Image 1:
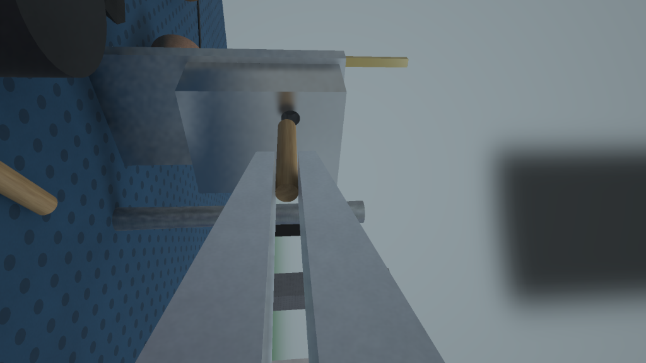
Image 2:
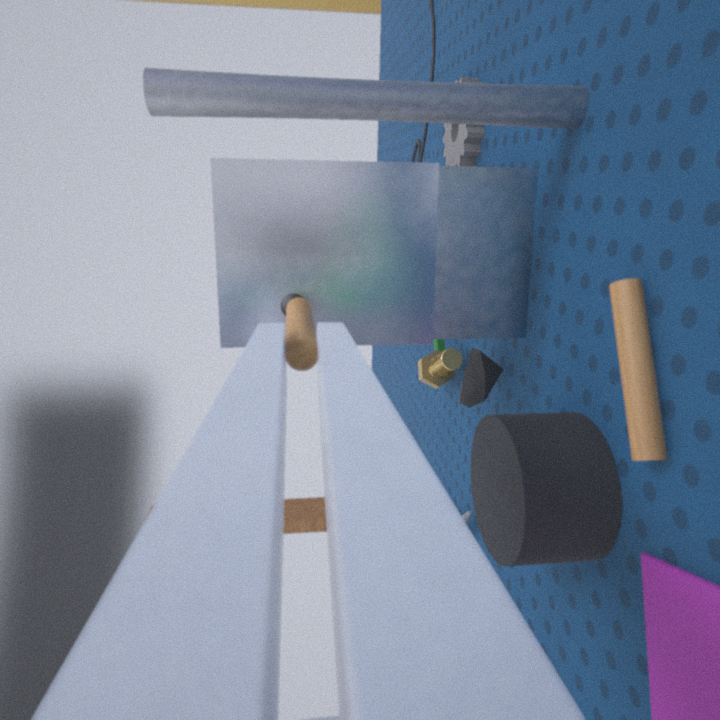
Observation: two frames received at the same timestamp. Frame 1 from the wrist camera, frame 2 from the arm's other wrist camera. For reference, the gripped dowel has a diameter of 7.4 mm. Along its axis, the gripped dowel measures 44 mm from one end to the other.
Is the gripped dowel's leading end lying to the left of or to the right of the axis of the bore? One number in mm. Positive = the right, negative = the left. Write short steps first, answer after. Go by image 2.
Leading end at [299, 309], bore at [293, 306]
Gap along the axis ≈ 6.7 mm
Pushed straight in, it lands at [299, 307]
Its miss has a component of 5.3 px to the right
Scale that way ≈ 3.24 px/mm
Offset = 5.3 / 3.24 = 1.6 mm
Answer: +1.6
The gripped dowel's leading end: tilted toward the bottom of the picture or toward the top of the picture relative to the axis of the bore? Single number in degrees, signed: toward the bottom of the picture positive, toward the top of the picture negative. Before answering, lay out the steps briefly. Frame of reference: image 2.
Leading end at [299, 309]
30 mm back along its center line: [300, 337]
If it were straight, that would be at [299, 324]
The difference has a component of 13.8 px toward the bottom of the picture
At about 4.06 px/mm, that's 13.8 / 4.06 = 3.4 mm
Its tail end leans asin(3.4 / 30) = 7° that way, so its leading end points toward the top of the picture
Answer: -7
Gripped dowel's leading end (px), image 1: [286, 127]
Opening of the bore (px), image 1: [290, 118]
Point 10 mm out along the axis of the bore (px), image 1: [291, 132]
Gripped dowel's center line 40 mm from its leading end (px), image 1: [286, 185]
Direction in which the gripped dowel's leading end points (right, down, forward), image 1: [-0.09, -0.58, 0.81]
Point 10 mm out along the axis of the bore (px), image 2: [293, 310]
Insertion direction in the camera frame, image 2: [-0.11, -0.21, 0.97]
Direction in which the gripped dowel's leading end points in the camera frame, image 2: [-0.12, -0.32, 0.94]
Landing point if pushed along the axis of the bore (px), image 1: [286, 118]
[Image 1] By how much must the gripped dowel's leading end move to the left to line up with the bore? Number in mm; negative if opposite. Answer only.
-1.6
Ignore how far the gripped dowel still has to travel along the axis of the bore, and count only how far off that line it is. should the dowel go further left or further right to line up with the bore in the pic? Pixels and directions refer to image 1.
further right
